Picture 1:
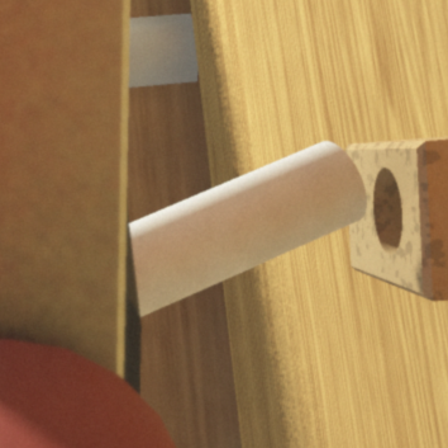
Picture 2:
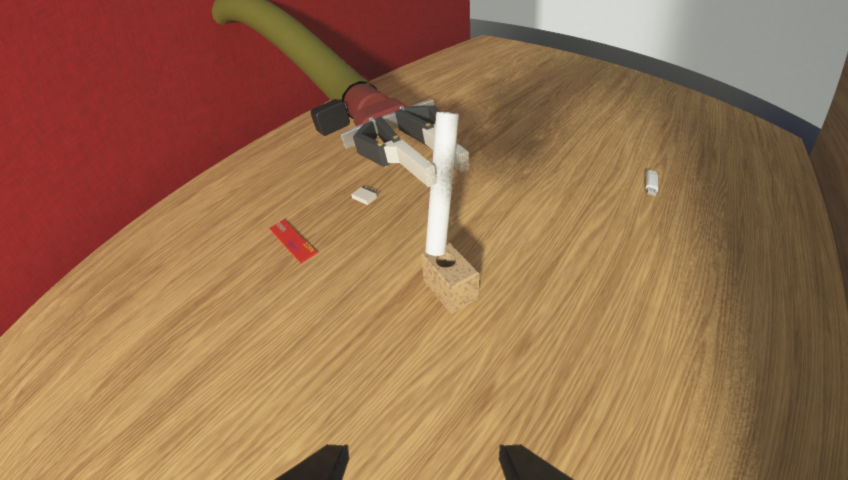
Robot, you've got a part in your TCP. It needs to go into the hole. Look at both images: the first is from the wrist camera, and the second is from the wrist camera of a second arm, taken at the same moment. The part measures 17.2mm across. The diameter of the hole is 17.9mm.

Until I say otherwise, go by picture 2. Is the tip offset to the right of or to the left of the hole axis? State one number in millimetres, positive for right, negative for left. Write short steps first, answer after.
Tip at (435,251), hole at (445,260)
Gap along the axis ≈ 10.7 mm
Pushed straight in, it lands at (435,259)
Its miss has a component of 9.9 px left
Scale that way ≈ 1.15 px/mm
Offset = 9.9 / 1.15 = 8.6 mm
So: -8.6

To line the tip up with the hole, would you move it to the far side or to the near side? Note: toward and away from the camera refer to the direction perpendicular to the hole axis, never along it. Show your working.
Picture 2: tip at (435,251), hole at (445,260)
Picture 1: tip at (339,181), hole at (387,211)
Let g be the gap along the axis, d the offset away from picture 2's camera, and s the offset to the right in picture 2
s ≈ -8.6 mm
In picture 2 it looks 7.8 mm out along the axis: 0.68 g + 0.73 d + 0.01 s = 7.8
In picture 1 it looks 8.4 mm out along the axis: 0.95 g - 0.25 d + 0.18 s = 8.4
Solving: g = 10.7 mm, d = 0.8 mm
So: Near side

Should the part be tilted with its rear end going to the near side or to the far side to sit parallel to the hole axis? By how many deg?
Near side, 21 degrees

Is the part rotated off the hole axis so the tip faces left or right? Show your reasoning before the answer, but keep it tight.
Tip at (435,251)
50 mm back along its center line: (440,195)
If it were straight, that would be at (432,205)
The difference has a component of 8.4 px right
At about 1.27 px/mm, that's 8.4 / 1.27 = 6.6 mm
Its rear end leans asin(6.6 / 50) = 8° that way, so its tip points left
So: Left
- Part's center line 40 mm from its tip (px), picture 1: (161,258)
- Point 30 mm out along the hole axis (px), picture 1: (238,221)
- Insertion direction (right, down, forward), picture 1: [0.99, -0.07, -0.08]
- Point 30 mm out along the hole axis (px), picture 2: (444,235)
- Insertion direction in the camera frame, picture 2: [0.06, 0.72, 0.69]
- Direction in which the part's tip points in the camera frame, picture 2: [-0.07, 0.92, 0.39]
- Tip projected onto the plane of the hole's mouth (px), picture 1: (394,177)

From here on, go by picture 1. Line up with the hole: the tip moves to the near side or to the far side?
Far side
